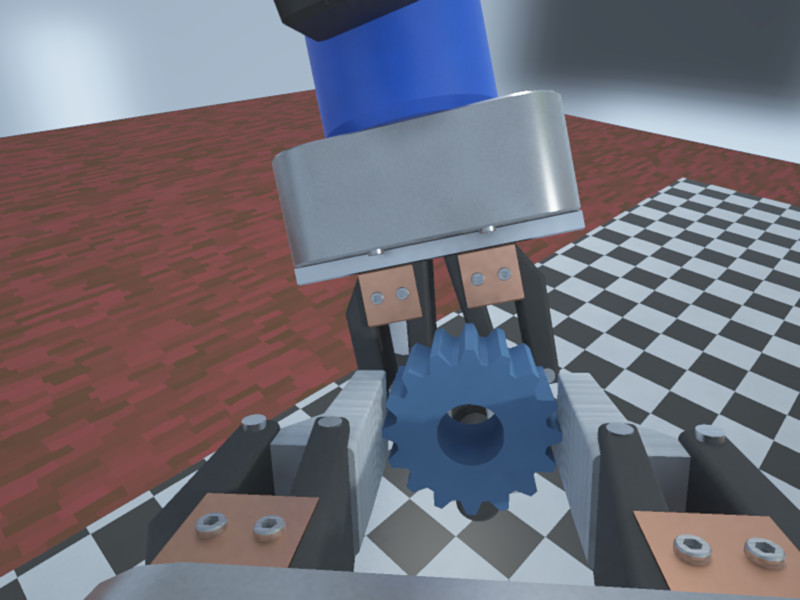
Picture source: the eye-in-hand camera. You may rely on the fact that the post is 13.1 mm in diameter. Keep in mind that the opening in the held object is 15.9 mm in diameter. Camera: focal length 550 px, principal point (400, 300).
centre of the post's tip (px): (478, 505)
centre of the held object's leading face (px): (470, 397)
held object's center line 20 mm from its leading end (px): (470, 431)
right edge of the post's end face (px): (495, 506)
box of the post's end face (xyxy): [461, 490, 495, 520]
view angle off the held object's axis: 23°
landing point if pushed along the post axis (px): (470, 394)
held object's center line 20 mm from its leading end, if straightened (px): (470, 431)
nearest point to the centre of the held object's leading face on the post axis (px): (478, 509)

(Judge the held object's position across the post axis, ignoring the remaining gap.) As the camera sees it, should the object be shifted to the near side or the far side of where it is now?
the far side

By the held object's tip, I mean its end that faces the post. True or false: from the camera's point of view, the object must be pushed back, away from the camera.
True

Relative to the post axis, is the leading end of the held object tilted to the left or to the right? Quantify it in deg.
0°

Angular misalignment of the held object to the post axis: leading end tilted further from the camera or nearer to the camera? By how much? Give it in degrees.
0°

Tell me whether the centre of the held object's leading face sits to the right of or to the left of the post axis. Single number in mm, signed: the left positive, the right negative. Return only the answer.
+1.7

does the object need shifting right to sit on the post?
yes
